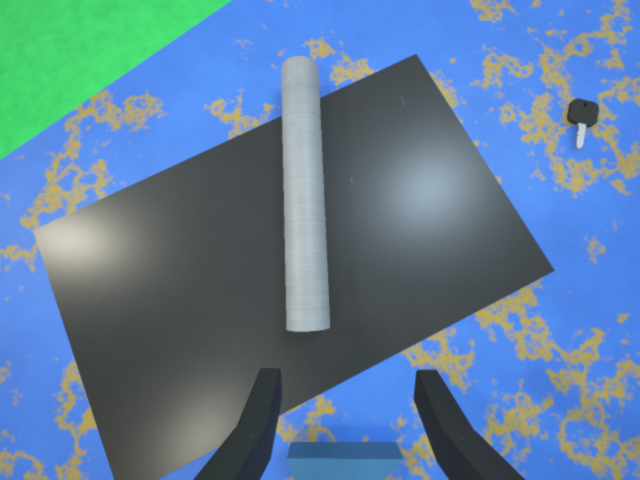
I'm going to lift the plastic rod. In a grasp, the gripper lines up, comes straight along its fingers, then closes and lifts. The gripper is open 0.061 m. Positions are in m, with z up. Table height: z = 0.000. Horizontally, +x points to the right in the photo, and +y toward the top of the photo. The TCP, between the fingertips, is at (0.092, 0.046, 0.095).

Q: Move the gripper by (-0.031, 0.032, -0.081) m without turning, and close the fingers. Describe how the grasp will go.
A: It's held firmly, and lifts cleanly.

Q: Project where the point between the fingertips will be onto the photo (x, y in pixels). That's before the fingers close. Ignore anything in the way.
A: (297, 304)

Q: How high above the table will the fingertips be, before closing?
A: 0.014 m

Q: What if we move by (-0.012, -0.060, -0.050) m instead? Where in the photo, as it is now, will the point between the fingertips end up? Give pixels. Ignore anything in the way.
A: (323, 466)

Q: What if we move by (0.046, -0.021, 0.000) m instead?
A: (451, 435)

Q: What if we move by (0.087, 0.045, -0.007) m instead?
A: (519, 286)

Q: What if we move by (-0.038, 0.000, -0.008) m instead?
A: (269, 379)

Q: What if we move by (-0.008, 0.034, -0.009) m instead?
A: (330, 308)

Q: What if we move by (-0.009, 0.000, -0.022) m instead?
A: (327, 371)

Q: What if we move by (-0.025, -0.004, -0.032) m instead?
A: (300, 373)
